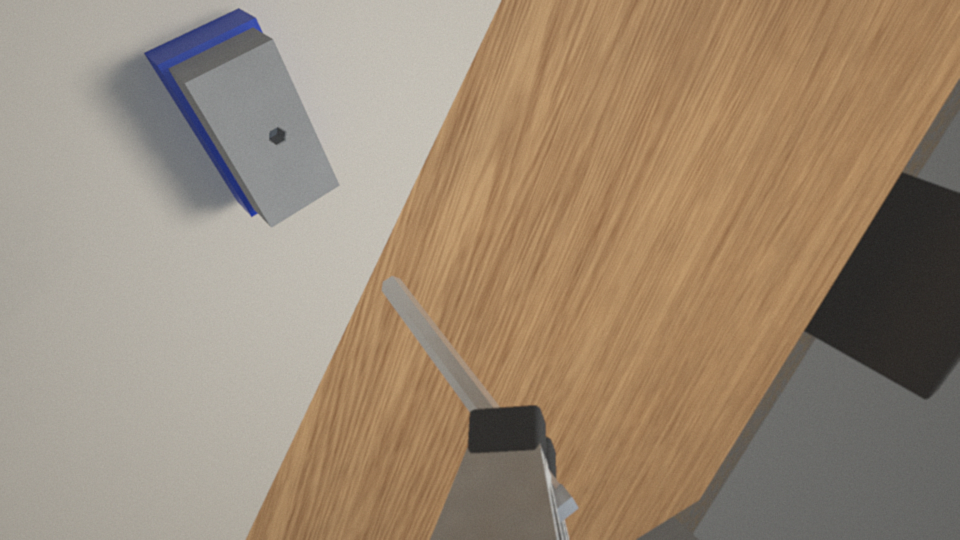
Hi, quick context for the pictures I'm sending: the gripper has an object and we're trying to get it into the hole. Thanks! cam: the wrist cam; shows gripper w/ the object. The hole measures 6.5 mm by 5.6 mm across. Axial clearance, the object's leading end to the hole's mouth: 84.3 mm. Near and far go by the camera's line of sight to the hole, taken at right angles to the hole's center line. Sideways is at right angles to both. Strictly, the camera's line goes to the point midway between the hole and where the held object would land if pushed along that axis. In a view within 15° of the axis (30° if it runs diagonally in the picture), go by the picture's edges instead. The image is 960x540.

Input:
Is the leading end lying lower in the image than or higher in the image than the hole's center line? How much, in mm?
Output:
11.0 mm lower

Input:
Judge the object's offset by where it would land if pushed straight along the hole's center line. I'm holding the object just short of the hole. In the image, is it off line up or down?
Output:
down

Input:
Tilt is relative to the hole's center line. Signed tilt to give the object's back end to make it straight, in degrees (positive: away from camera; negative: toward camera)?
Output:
+3°

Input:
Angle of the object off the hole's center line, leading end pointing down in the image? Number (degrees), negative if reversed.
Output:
-7
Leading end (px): x=390, y=283
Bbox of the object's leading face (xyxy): [381, 275, 399, 292]
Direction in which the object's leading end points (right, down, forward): [-0.52, -0.55, 0.65]
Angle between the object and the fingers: 35 degrees
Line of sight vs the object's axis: 45 degrees
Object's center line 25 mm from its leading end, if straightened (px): x=447, y=336
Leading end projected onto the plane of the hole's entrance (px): x=259, y=163
